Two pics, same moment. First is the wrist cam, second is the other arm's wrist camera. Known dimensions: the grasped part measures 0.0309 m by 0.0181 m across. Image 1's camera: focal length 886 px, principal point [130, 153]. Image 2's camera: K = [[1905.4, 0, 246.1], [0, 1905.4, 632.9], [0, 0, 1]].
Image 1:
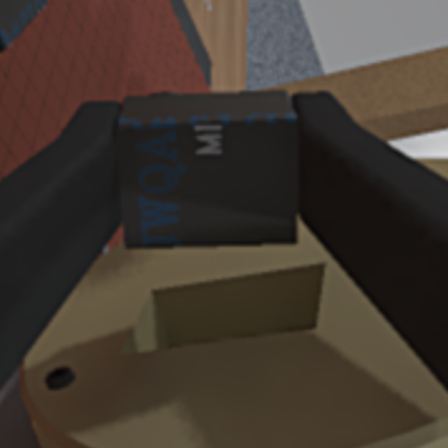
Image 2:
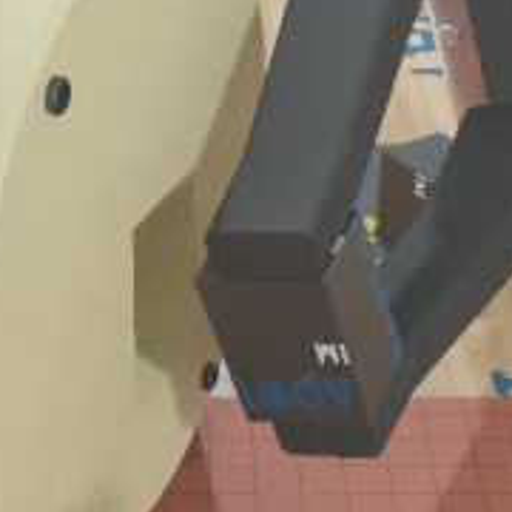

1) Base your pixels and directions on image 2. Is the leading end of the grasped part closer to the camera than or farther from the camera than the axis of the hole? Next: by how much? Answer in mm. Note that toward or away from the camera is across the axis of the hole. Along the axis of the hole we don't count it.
3.2 mm closer
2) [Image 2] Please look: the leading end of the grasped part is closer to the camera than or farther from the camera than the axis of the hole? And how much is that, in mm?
3.2 mm closer
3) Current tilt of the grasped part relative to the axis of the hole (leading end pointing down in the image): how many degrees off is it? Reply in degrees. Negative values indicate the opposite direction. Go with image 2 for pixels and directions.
11.7
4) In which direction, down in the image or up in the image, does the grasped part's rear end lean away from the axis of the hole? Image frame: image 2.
Up
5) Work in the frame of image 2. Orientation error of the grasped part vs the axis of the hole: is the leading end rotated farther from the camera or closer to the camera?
Farther
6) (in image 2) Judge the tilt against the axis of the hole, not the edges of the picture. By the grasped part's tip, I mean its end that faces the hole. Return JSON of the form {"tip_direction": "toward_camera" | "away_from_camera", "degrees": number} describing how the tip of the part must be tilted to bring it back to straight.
{"tip_direction": "toward_camera", "degrees": 8.5}
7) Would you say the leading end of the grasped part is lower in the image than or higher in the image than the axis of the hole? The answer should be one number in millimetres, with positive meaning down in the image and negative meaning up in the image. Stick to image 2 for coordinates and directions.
1.2
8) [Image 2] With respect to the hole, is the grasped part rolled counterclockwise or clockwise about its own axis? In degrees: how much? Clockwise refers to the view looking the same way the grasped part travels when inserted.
11.6° counterclockwise
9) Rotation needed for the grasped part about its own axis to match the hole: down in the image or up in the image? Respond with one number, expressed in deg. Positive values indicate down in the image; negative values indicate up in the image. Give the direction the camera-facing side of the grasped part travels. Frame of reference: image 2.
-11.6
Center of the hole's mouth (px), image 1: [225, 307]
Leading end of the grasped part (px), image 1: [209, 227]
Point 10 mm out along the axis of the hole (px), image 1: [210, 261]
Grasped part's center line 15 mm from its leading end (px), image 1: [207, 152]
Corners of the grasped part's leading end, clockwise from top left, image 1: [133, 210], [285, 205], [294, 245], [127, 249]
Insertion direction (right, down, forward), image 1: [0.31, 0.91, 0.28]
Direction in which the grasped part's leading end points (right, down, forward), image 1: [0.07, 0.94, 0.35]
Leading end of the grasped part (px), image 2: [238, 318]
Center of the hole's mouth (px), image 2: [164, 292]
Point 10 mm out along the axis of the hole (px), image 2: [216, 305]
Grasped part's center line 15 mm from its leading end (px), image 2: [318, 318]
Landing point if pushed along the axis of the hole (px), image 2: [156, 297]
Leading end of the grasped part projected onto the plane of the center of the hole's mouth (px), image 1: [232, 297]
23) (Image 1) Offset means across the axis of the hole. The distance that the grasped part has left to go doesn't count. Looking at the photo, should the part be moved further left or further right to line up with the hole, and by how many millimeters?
Further left, 1.8 mm
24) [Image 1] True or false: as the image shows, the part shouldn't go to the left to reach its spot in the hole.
False
